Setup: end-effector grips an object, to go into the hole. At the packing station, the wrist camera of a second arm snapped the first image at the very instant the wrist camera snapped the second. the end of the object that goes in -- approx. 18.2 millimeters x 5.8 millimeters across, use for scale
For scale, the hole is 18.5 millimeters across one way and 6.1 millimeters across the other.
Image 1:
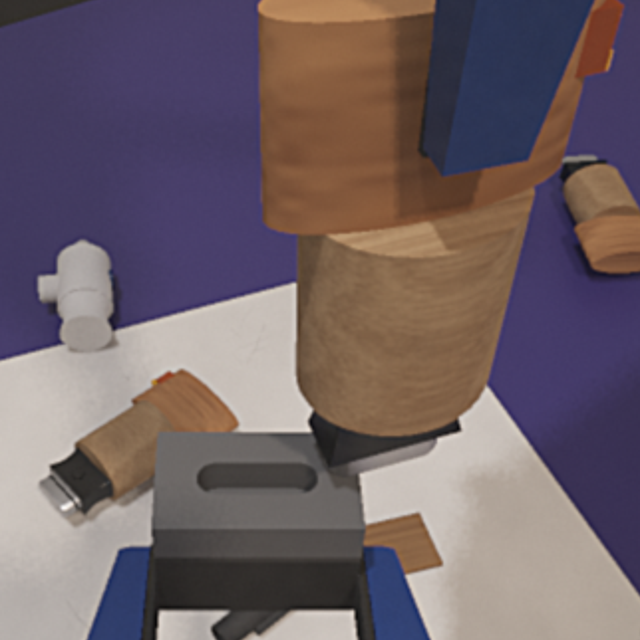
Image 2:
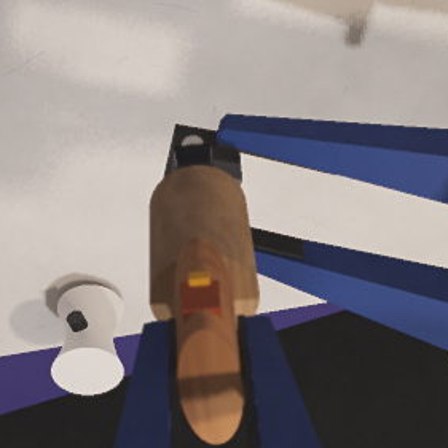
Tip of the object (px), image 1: (380, 452)
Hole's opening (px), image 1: (257, 478)
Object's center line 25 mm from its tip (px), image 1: (395, 338)
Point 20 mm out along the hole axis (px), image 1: (259, 386)
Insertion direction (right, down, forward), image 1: [0.01, 0.67, 0.74]
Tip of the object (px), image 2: (194, 162)
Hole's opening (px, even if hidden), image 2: (196, 218)
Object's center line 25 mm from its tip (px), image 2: (199, 224)
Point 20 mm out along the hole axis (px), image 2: (197, 266)
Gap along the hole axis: 0.6 mm
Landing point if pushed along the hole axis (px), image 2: (194, 161)
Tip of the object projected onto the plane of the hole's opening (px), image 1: (379, 455)

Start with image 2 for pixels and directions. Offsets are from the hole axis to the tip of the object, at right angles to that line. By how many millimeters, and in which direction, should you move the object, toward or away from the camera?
19.6 mm away from the camera

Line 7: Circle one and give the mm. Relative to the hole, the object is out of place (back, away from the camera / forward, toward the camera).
Forward, toward the camera, 19.6 mm

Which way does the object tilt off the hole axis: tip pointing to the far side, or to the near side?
Near side

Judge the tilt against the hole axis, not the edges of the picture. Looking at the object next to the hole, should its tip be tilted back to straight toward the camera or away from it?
Its tip should be tilted back away from the camera.

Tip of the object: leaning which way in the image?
Left

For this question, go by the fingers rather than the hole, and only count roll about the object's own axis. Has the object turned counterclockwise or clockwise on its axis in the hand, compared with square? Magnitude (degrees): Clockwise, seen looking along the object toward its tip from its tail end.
Counterclockwise, 3°

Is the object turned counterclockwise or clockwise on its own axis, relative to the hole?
Counterclockwise

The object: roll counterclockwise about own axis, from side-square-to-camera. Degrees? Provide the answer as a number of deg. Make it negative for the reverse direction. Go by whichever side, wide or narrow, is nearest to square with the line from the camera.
2

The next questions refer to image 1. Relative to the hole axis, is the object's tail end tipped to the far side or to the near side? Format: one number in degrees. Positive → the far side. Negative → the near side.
-3

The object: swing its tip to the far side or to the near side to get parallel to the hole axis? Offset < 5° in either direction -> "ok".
ok
